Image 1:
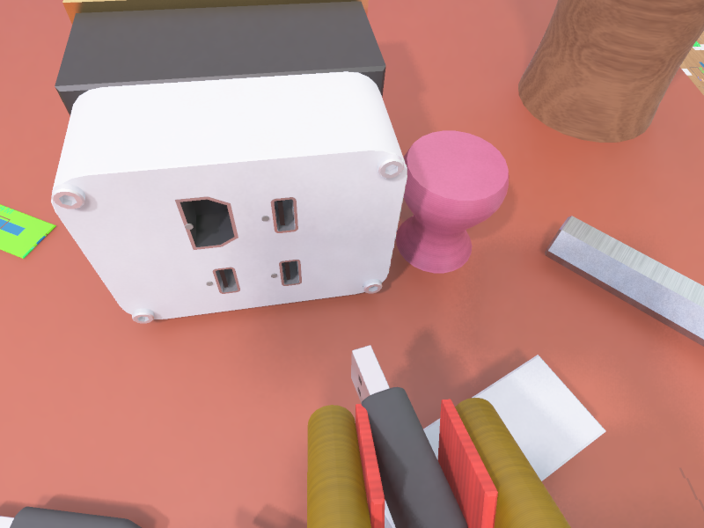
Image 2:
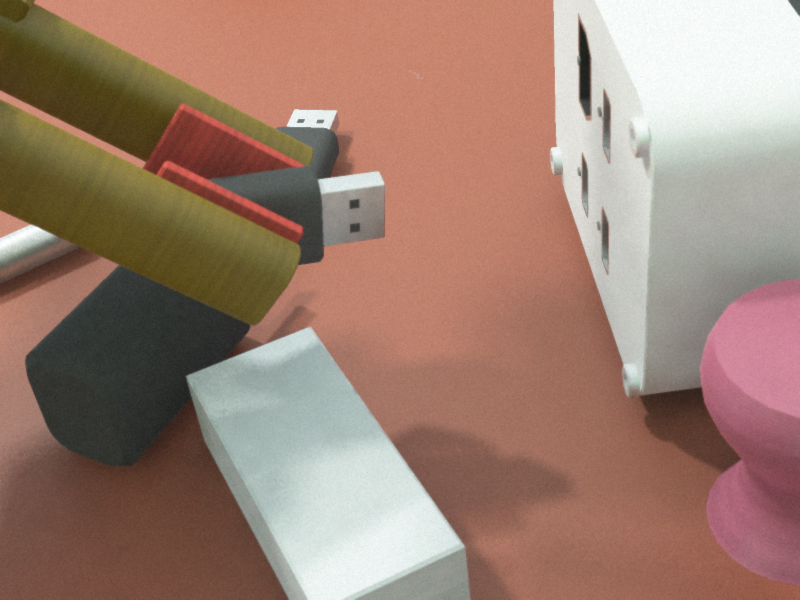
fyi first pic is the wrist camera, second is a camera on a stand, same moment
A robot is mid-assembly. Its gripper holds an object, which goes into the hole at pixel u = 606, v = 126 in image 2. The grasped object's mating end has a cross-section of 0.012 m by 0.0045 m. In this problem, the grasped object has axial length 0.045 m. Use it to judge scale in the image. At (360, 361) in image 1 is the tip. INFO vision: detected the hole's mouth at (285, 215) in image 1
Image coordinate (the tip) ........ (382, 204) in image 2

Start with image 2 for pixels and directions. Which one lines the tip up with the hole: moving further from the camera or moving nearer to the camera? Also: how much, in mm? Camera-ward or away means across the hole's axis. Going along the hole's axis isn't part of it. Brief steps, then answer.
Image 2: tip at (382, 204), hole at (606, 126)
Image 1: tip at (360, 361), hole at (285, 215)
Let g be the gap along the axis, d the offset away from image 2's camera, and s the offset downward in image 2
s ≈ 8.8 mm
In image 2 it looks 41.5 mm out along the axis: 0.98 g + 0.19 d = 41.5
In image 1 it looks 12.4 mm across the axis (right is positive): -0.83 d + 0.55 s = 12.4
Solving: g = 44.1 mm, d = -9.1 mm
So: 9.1 mm further

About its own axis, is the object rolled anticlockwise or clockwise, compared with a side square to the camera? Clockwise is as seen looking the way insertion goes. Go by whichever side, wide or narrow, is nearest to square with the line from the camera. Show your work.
Across its tip, its midline runs from (382, 177) to (382, 231)
Square to the camera, that would run from (377, 171) to (387, 237)
So it's rolled about 36° clockwise
So: Clockwise

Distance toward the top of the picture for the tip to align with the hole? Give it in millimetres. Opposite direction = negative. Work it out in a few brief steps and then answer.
Tip at (382, 204), hole at (606, 126)
Gap along the axis ≈ 44.1 mm
Pushed straight in, it lands at (621, 172)
Its miss has a component of 47.6 px toward the bottom of the picture
Scale that way ≈ 5.41 px/mm
Offset = 47.6 / 5.41 = 8.8 mm
So: 8.8

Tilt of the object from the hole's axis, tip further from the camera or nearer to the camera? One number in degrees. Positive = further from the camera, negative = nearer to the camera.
11

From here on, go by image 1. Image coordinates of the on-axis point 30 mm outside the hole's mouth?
(297, 310)

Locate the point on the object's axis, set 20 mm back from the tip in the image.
(394, 444)

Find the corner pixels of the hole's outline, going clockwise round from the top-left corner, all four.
(273, 200), (293, 199), (295, 229), (277, 231)

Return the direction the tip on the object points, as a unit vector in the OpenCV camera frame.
[-0.34, -0.71, 0.62]

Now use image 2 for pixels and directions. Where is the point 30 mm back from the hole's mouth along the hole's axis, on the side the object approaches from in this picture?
(449, 147)

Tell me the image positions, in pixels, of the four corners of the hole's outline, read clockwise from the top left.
(604, 90), (610, 104), (609, 161), (603, 146)

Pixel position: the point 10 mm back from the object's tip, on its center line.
(328, 212)

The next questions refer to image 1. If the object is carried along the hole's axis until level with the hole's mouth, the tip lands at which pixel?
(330, 216)

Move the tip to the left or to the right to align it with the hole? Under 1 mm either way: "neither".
Left

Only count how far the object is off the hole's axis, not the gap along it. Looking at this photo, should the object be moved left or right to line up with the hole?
It should be moved left.
